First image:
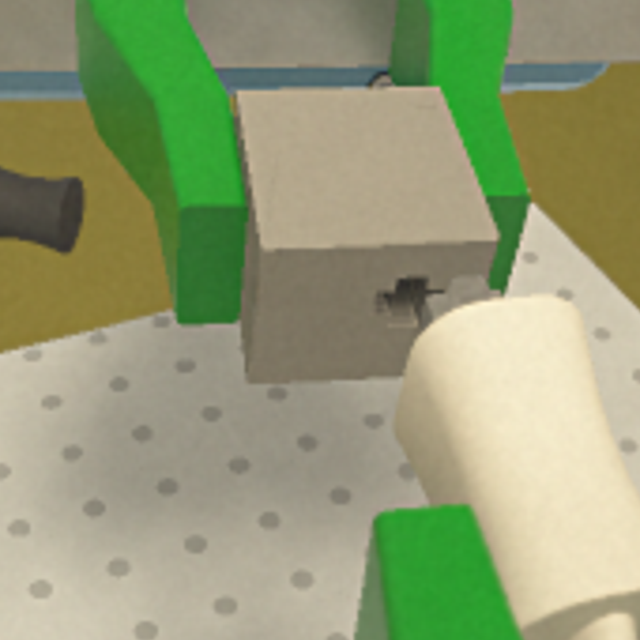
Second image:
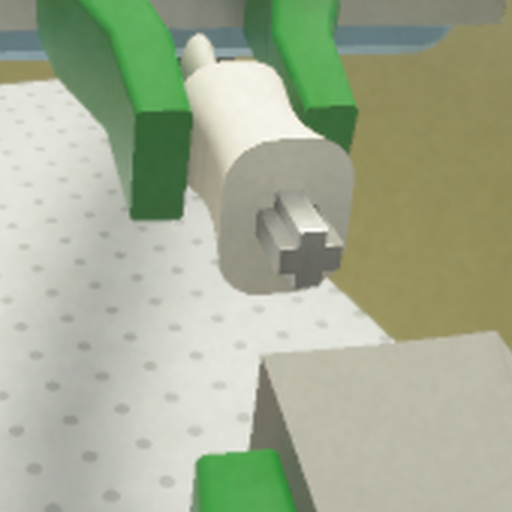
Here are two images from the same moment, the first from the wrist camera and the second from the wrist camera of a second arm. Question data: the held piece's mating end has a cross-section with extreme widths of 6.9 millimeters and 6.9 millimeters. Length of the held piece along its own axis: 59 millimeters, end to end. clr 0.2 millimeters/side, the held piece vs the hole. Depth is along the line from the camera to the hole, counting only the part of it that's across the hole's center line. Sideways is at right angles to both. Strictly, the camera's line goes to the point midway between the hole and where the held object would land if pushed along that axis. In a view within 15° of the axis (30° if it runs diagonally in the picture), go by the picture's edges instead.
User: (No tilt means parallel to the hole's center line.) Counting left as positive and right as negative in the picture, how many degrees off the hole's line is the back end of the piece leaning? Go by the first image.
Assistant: -2°

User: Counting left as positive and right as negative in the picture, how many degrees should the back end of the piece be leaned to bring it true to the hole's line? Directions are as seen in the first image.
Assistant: 2°

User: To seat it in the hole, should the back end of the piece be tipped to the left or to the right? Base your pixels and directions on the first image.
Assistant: left

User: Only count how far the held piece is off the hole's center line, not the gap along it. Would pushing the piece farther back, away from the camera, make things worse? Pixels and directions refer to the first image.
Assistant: No

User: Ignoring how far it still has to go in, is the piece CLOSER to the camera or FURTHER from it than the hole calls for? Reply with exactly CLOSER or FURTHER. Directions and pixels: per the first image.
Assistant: CLOSER

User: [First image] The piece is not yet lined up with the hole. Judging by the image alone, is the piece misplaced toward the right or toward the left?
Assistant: Toward the right
